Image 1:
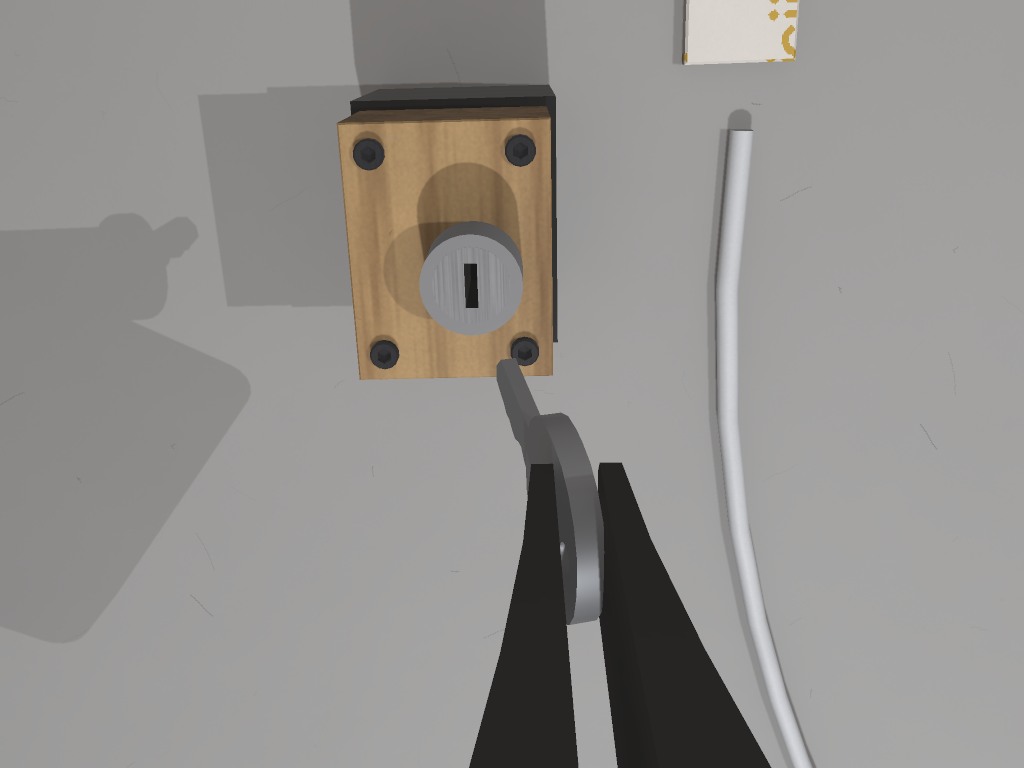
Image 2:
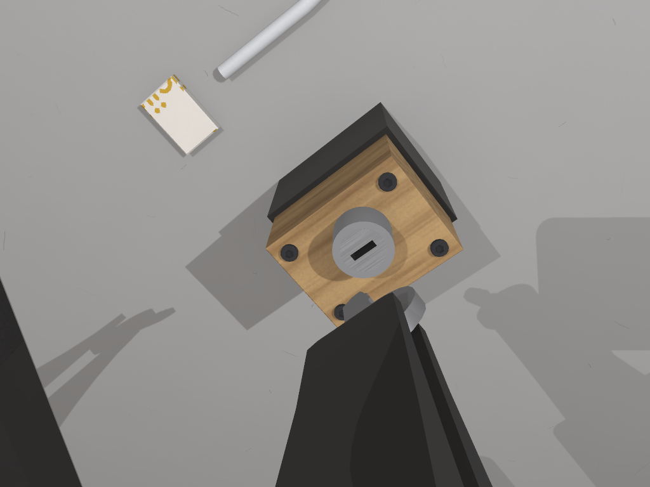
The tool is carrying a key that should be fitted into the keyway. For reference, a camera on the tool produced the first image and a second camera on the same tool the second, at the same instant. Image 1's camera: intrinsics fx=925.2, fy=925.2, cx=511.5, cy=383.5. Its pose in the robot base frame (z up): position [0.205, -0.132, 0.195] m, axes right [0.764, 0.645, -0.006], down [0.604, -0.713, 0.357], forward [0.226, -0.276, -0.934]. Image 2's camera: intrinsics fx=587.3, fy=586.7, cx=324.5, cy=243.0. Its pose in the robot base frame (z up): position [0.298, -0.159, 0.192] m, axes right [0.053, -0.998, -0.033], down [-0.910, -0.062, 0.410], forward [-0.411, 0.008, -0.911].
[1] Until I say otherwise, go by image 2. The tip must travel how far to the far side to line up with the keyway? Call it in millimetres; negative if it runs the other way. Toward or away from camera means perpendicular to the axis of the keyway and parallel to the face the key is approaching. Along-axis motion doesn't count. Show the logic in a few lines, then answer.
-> Image 2: tip at (358, 297), keyway at (363, 250)
Image 1: tip at (503, 371), keyway at (471, 285)
Let g be the gap along the axis, d the offset away from image 2's camera, and s the offset to the right in image 2
s ≈ -1.9 mm
In image 2 it looks 10.7 mm out along the axis: 0.42 g + 0.91 d + 0.01 s = 10.7
In image 1 it looks 6.5 mm across the axis (right is positive): -0.93 d - 0.38 s = 6.5
Solving: g = 39.0 mm, d = -6.2 mm
Answer: 6.2
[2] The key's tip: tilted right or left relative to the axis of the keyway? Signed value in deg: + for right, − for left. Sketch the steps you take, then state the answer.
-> Tip at (358, 297)
10 mm back along its center line: (361, 307)
If it were straight, that would be at (359, 321)
The difference has a component of 2.5 px right
At about 4.74 px/mm, that's 2.5 / 4.74 = 0.5 mm
Its rear end leans asin(0.5 / 10) = 3° that way, so its tip points left
Answer: -3
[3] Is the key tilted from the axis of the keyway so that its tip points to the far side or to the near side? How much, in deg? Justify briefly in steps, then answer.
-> If it were straight, the key would be seen about 30° from end-on
It's seen about 12° from end-on
Its rear end leans 30 - 12 = 18° to the near side, so its tip points to the far side
Answer: 18° to the far side
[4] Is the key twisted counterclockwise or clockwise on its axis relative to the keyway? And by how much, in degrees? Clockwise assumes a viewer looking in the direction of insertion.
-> 0°
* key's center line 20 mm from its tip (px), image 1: (538, 459)
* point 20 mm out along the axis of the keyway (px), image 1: (465, 318)
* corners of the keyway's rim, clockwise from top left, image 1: (463, 263), (476, 263), (478, 307), (465, 308)
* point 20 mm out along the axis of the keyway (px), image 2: (365, 282)
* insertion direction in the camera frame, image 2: [0.03, -0.41, 0.91]
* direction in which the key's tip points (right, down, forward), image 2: [0.00, -0.11, 0.99]
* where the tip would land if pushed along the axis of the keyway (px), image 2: (355, 231)
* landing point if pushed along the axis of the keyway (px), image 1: (506, 296)
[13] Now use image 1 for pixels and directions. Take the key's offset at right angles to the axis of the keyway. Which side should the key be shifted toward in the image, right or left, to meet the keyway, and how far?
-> Left, 6.5 mm
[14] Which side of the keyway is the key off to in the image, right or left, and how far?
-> Right, 6.5 mm
